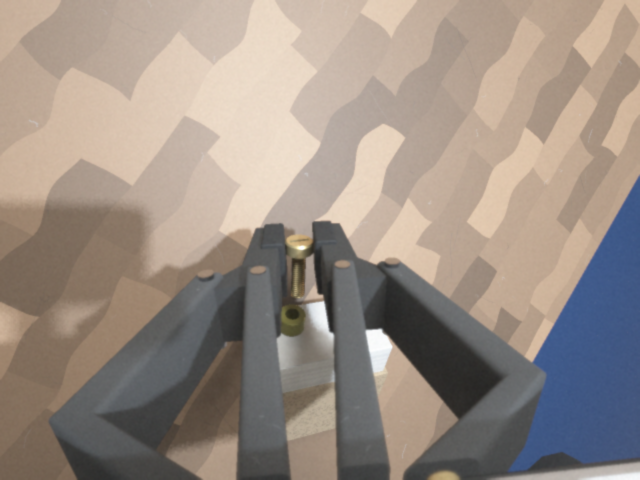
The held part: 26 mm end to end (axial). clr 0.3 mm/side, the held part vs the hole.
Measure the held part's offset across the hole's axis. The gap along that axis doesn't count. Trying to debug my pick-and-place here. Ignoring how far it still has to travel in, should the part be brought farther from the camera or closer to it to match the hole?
Farther
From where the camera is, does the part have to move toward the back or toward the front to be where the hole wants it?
back
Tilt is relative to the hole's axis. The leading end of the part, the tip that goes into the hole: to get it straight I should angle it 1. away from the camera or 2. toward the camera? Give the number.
1
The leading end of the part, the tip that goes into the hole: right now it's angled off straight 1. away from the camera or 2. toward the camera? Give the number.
2
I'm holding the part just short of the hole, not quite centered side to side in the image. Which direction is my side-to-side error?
Rightward.
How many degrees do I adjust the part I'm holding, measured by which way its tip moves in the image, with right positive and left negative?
-4°
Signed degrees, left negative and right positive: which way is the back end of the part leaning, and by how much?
-4°
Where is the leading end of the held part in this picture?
[297, 294]
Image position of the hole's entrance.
[292, 314]
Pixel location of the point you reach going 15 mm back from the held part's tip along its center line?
[298, 264]
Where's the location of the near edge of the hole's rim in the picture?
[291, 319]
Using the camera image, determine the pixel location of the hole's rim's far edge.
[293, 308]
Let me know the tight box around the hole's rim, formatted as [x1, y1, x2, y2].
[285, 308, 299, 319]
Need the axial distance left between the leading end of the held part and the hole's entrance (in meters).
0.0138
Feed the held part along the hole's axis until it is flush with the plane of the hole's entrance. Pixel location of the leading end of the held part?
[295, 315]
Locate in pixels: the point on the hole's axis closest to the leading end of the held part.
[294, 292]
